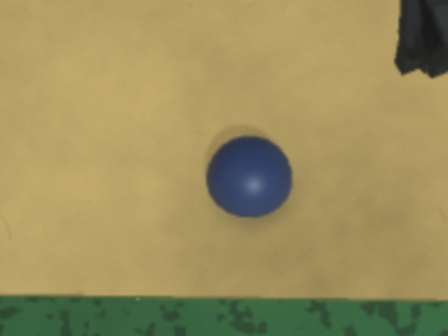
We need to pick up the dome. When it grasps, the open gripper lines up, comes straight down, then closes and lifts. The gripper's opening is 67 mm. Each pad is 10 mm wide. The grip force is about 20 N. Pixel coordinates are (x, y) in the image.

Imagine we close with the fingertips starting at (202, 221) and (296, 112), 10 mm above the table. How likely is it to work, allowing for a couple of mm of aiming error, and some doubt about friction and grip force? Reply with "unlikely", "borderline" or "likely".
borderline
